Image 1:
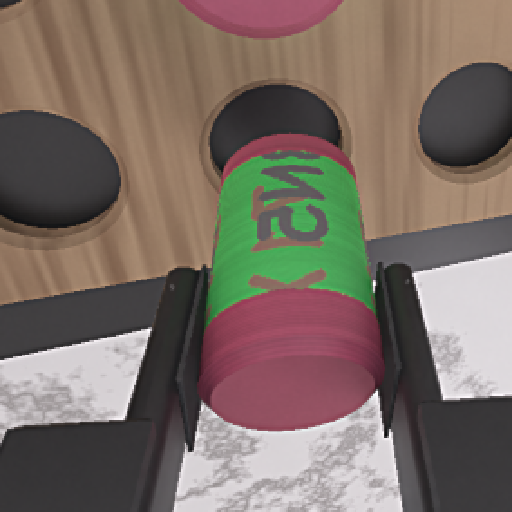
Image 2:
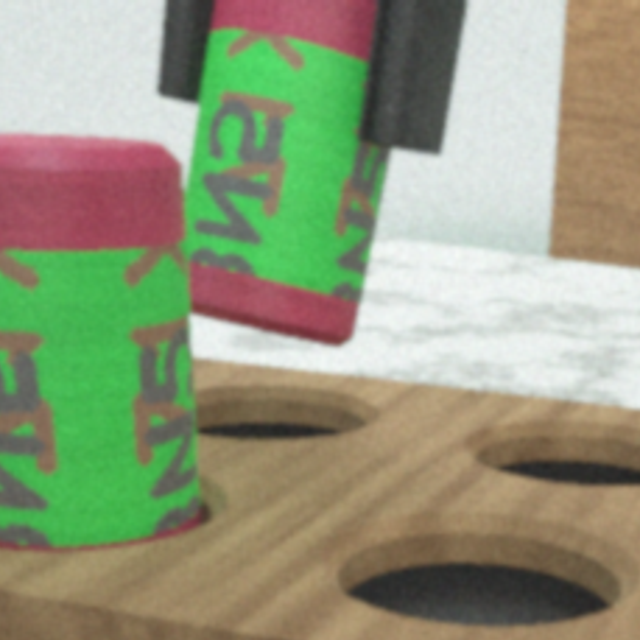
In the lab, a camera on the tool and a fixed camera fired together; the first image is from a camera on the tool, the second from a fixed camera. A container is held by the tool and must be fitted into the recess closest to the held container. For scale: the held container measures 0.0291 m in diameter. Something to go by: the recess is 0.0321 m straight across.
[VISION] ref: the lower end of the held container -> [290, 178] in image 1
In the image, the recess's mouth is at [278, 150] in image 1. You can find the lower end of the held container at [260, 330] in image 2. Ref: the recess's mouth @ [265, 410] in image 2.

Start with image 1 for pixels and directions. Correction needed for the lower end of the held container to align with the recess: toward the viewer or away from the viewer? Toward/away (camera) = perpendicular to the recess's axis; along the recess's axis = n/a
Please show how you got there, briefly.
Image 1: leading end at [290, 178], recess at [278, 150]
Image 2: leading end at [260, 330], recess at [265, 410]
Let g be the gap along the axis, d the offset away from image 1's camera, and s the offset to the right in image 1
s ≈ 1.2 mm
In image 1 it looks 6.7 mm out along the axis: 0.44 g + 0.9 d - 0.01 s = 6.7
In image 2 it looks 12.3 mm out along the axis: 0.97 g + 0.22 d + 0.09 s = 12.3
Solving: g = 12.2 mm, d = 1.5 mm
Answer: toward

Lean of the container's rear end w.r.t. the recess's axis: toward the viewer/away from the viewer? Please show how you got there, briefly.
If it were straight, the container would be seen about 30° from end-on
It's seen about 44° from end-on
Its rear end leans 44 - 30 = 14° away from the viewer, so its leading end points toward the viewer
Answer: away

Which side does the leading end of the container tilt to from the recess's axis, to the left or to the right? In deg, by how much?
right, 7°

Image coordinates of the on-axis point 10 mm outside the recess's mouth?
[282, 169]

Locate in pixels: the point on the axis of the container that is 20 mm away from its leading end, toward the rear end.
[291, 249]

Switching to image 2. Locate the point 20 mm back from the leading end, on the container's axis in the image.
[284, 197]

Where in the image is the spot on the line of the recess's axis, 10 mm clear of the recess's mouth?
[264, 346]

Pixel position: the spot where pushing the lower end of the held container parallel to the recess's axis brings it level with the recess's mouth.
[262, 407]

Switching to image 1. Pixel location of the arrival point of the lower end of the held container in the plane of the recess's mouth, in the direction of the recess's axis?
[284, 154]

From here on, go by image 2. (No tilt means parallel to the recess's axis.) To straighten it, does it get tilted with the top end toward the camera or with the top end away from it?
Top toward
